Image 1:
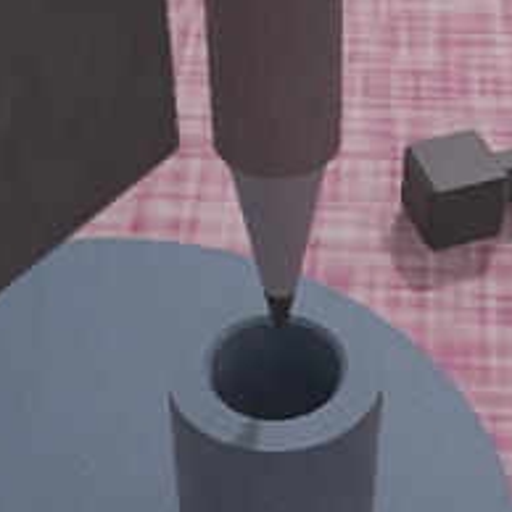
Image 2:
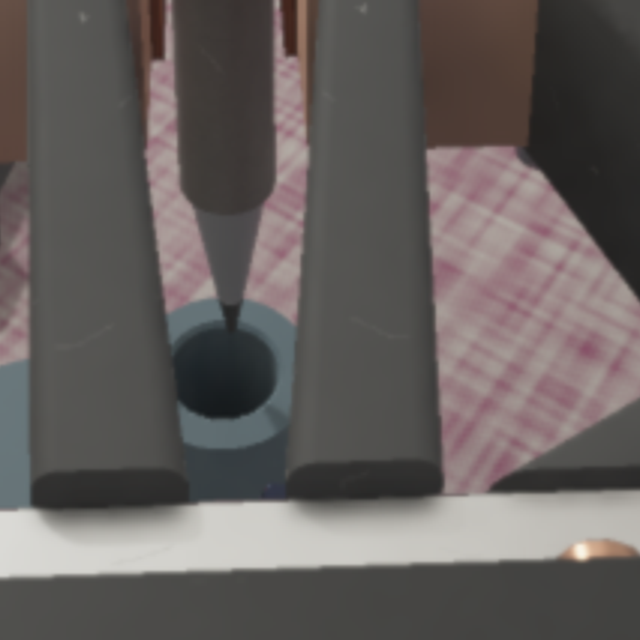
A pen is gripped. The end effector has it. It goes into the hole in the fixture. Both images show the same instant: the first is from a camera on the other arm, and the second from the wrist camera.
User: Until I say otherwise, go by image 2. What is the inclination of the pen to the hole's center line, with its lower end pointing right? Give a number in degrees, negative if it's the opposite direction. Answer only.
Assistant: 0
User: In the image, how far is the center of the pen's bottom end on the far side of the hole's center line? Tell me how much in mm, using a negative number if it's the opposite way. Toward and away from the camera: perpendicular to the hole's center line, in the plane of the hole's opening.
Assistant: -0.1
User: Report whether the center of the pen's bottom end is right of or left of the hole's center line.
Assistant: Right
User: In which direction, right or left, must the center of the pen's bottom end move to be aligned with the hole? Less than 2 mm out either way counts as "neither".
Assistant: neither
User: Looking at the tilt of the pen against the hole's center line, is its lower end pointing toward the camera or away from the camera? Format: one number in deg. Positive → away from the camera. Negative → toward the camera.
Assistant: 0
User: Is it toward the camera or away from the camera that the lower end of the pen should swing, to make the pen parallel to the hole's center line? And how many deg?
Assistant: 0°
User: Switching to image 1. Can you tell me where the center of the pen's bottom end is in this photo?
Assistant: (280, 328)
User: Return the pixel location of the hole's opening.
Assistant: (275, 366)
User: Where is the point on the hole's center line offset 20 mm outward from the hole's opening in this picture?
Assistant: (272, 210)
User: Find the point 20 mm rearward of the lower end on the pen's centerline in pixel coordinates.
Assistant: (277, 161)
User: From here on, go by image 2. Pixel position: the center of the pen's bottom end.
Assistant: (231, 329)
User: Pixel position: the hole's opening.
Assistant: (223, 368)
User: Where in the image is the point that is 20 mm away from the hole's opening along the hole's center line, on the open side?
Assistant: (219, 239)
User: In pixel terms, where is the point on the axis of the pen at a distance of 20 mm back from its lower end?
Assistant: (228, 196)
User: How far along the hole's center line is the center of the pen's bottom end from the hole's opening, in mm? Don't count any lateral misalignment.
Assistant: 6.3 mm
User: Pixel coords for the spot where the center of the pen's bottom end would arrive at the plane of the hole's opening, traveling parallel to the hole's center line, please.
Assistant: (232, 369)
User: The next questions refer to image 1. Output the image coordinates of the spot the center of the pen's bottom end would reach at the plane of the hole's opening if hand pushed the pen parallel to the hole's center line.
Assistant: (280, 373)
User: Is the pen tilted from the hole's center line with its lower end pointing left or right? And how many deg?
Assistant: 0°
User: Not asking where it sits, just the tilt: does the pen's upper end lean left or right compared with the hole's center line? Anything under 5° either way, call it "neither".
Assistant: neither
